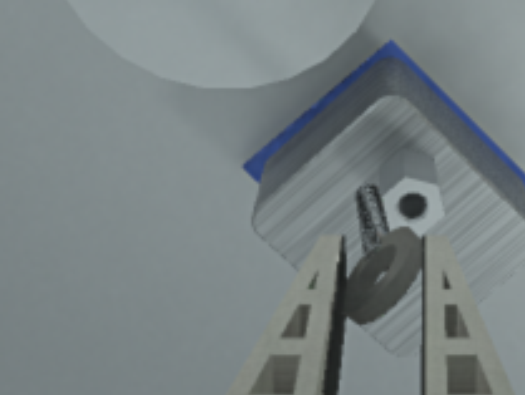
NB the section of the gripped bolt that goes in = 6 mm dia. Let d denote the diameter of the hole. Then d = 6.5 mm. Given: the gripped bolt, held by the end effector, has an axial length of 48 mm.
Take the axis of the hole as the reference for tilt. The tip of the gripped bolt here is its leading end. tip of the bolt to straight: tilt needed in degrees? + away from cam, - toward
-9°
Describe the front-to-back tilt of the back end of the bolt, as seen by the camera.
Leaning toward the camera
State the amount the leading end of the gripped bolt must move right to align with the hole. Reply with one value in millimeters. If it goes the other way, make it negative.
10.0
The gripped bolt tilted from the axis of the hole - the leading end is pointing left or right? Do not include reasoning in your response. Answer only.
Left
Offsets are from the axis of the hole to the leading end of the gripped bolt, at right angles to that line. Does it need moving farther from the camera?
Yes.
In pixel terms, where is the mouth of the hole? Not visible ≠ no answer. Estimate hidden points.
(412, 207)
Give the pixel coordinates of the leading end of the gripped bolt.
(368, 194)
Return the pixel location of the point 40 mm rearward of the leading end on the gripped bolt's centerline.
(383, 277)
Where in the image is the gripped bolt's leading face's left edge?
(355, 195)
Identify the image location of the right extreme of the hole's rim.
(426, 206)
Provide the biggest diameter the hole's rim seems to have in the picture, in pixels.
28 px
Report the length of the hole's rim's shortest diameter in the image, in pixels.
25 px
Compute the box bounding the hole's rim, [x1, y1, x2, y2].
[398, 194, 426, 220]
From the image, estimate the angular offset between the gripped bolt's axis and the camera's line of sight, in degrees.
21°
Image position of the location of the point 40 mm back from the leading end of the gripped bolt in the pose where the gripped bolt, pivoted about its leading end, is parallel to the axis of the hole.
(368, 310)
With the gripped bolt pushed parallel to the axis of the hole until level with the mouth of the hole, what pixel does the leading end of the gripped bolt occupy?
(368, 193)
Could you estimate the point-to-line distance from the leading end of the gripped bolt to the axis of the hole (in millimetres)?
10.9 mm
